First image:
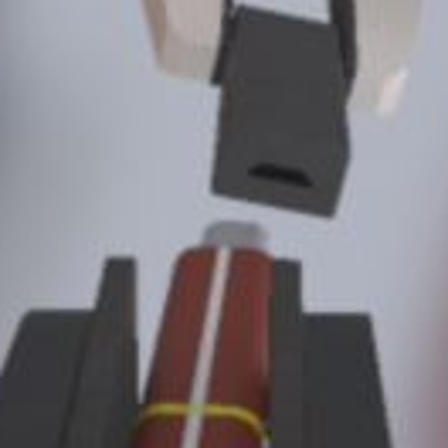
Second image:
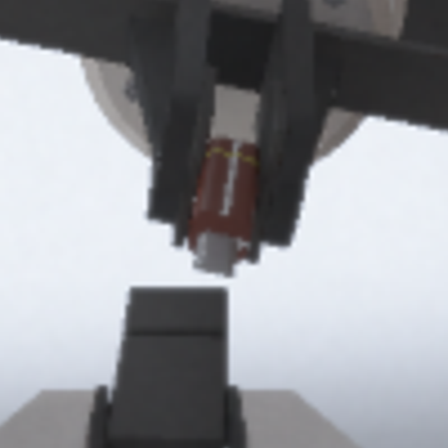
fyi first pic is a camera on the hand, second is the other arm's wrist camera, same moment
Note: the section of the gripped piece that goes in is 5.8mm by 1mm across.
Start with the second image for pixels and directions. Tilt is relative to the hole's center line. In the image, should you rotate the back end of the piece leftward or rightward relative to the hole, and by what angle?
Leftward, 3°
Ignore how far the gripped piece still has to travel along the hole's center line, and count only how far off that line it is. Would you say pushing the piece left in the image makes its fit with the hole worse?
No
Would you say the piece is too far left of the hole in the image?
No
